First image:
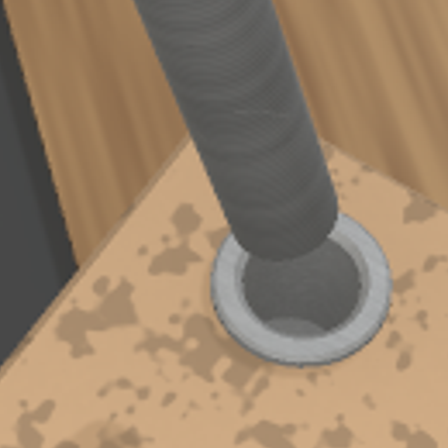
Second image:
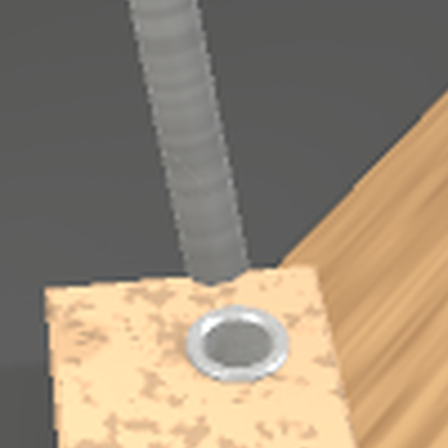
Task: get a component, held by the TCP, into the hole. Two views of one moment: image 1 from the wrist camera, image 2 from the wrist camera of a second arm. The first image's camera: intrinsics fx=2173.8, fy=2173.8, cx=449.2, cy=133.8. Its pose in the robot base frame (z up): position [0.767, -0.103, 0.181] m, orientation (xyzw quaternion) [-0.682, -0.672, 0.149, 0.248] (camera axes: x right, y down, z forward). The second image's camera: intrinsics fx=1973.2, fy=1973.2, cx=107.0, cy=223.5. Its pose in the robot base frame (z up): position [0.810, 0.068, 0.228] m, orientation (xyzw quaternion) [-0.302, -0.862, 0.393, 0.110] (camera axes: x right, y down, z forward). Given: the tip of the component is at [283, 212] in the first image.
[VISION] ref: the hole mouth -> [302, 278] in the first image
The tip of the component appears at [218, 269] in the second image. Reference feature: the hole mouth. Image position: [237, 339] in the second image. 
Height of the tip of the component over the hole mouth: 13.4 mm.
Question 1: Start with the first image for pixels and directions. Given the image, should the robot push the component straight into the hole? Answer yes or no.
No. Swing the component's tail end 14° right and 2° farther from the camera, pivoting on its lower end. Move the component 2 mm right and 2 mm farther from the camera. Then guide it straight in.
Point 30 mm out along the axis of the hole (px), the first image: [332, 80]
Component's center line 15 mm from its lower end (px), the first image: [245, 110]
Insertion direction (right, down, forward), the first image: [-0.13, 0.54, 0.83]
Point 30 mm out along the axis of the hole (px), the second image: [236, 185]
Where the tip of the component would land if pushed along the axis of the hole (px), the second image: [218, 335]
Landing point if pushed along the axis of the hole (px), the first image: [273, 293]
